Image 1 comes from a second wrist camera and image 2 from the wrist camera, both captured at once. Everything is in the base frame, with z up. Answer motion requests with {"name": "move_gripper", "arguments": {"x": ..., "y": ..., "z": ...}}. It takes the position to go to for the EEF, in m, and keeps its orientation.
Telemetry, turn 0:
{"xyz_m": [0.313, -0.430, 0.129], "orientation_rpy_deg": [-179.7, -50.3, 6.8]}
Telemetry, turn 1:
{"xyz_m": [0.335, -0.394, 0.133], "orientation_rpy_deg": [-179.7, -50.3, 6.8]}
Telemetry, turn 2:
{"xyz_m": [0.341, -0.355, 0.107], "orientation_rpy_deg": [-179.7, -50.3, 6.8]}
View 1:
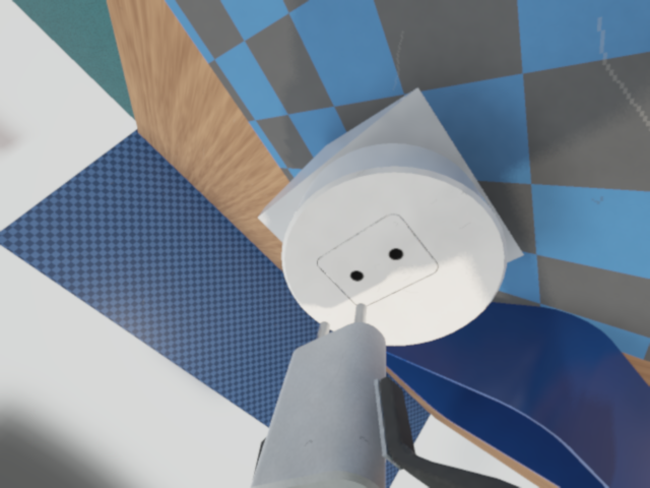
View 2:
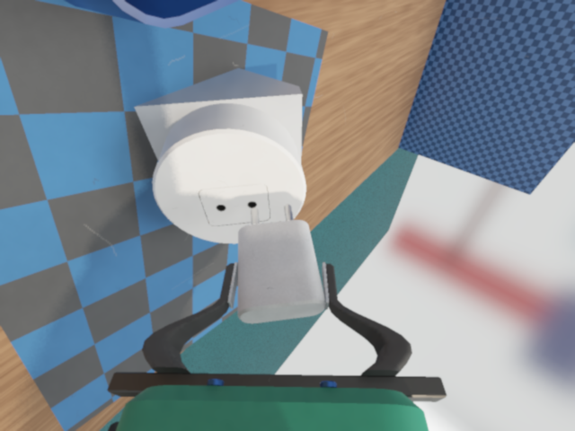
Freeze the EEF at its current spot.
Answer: {"name": "move_gripper", "arguments": {"x": 0.341, "y": -0.355, "z": 0.107}}

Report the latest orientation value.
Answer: [-179.7, -50.3, 6.8]
